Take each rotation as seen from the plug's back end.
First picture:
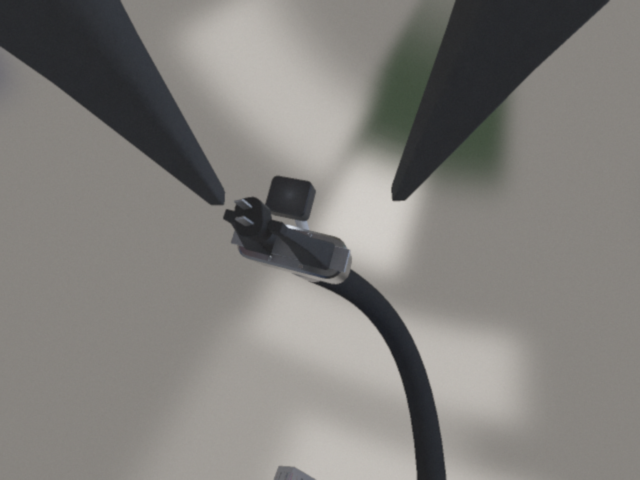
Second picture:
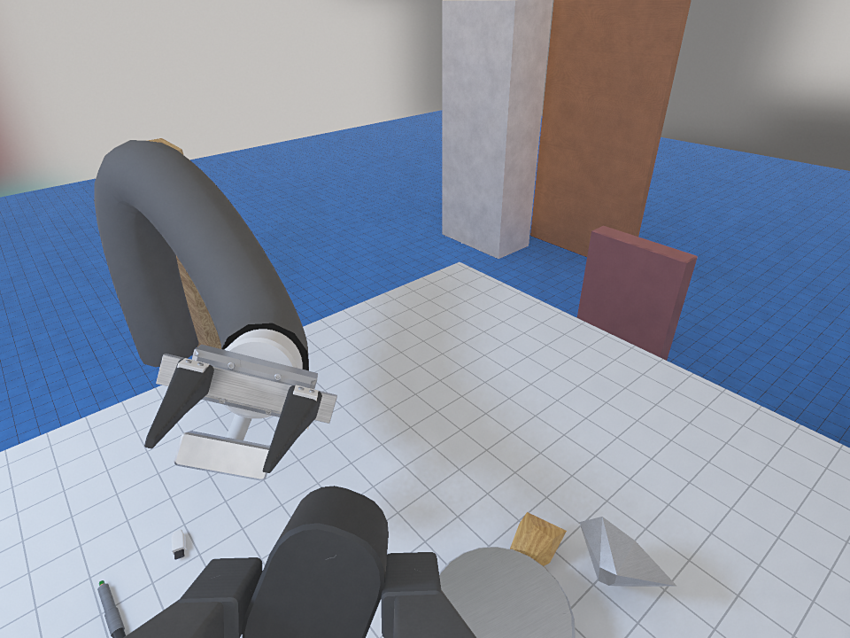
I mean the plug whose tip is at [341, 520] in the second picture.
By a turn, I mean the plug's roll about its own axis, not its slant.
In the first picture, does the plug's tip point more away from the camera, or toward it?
toward

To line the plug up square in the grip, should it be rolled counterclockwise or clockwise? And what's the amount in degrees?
23 deg counterclockwise
